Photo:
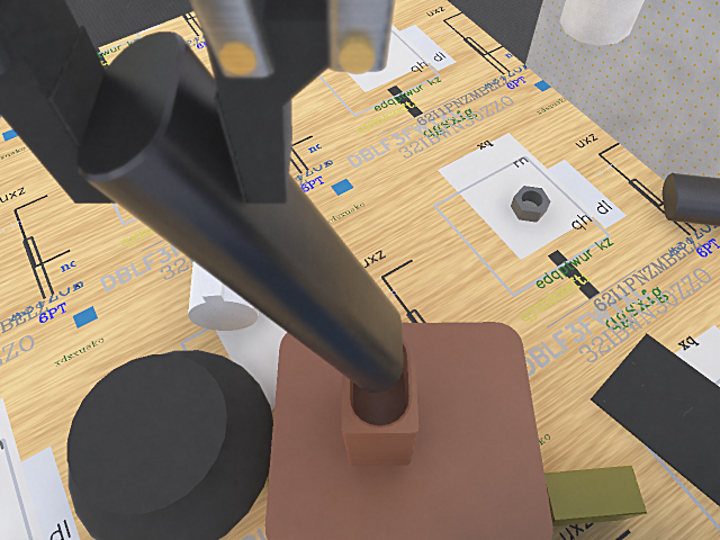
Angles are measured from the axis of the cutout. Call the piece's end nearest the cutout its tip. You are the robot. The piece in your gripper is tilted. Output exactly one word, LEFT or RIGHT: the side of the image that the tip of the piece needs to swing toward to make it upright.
LEFT
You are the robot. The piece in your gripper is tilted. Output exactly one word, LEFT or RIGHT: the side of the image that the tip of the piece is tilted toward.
RIGHT
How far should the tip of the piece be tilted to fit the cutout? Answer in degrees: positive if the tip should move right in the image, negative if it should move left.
-20°
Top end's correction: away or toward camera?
away
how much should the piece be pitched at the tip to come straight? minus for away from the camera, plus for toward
+2°
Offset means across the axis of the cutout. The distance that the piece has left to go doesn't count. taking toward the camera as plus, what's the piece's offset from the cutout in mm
-4.2 mm
